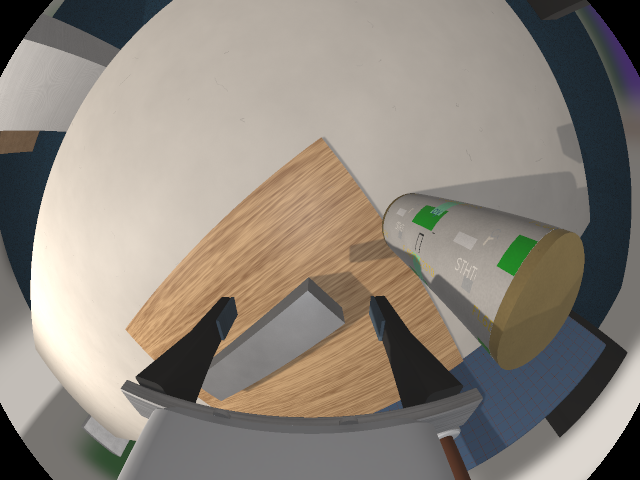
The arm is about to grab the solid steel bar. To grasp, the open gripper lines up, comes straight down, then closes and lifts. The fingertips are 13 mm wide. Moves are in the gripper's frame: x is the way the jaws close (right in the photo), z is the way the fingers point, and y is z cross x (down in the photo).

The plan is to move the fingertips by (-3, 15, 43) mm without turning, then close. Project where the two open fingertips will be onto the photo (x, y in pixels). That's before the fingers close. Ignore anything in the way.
(252, 293) and (352, 292)

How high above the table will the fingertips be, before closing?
15 mm

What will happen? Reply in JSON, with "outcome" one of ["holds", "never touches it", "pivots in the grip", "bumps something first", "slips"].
{"outcome": "slips"}

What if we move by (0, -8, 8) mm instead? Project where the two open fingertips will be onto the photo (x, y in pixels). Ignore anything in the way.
(238, 288) and (367, 287)

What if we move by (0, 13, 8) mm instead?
(243, 316) and (365, 315)

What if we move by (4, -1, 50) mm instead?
(259, 272) and (360, 270)

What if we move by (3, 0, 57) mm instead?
(261, 269) and (358, 268)

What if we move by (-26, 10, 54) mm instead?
(229, 281) and (322, 281)

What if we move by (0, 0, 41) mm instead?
(252, 277) and (358, 276)

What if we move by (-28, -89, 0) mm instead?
(176, 158) and (319, 143)
